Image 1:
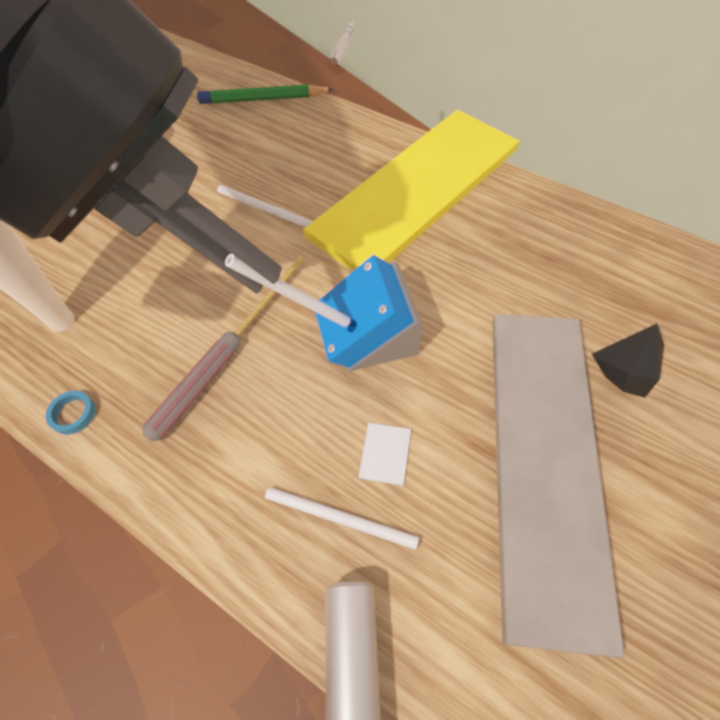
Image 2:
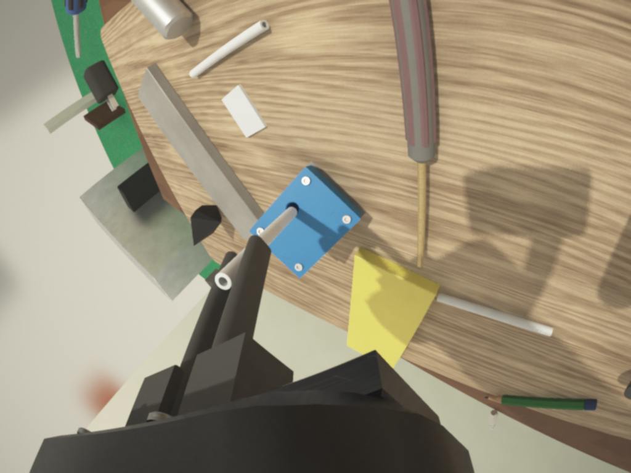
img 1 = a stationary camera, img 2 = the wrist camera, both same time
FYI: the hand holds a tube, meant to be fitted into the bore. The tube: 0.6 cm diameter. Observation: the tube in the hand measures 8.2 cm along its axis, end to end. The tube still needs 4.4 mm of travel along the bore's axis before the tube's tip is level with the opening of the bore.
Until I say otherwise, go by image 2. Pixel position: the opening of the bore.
(292, 208)
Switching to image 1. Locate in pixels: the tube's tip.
(346, 321)
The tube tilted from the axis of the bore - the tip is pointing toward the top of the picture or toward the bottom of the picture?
Down
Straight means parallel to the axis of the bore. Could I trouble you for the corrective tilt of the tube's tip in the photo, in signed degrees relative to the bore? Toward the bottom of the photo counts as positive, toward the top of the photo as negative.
-4°
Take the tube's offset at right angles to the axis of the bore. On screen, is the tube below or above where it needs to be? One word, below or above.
above
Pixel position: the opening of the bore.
(351, 325)
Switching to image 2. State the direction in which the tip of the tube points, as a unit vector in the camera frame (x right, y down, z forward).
[0.20, -0.34, 0.92]
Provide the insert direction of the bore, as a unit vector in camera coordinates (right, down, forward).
[0.16, -0.27, 0.95]
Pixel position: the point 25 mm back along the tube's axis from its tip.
(277, 226)
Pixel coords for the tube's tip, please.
(291, 212)
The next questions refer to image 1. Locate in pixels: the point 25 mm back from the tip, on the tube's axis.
(316, 305)
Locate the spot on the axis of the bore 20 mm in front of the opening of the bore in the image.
(326, 315)
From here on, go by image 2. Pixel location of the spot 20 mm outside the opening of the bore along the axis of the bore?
(283, 216)
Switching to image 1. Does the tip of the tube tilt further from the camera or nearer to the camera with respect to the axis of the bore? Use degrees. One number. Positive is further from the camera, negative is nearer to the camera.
+2
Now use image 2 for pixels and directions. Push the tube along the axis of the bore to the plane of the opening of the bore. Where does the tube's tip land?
(293, 210)
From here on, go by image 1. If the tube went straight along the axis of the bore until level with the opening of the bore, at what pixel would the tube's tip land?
(351, 323)
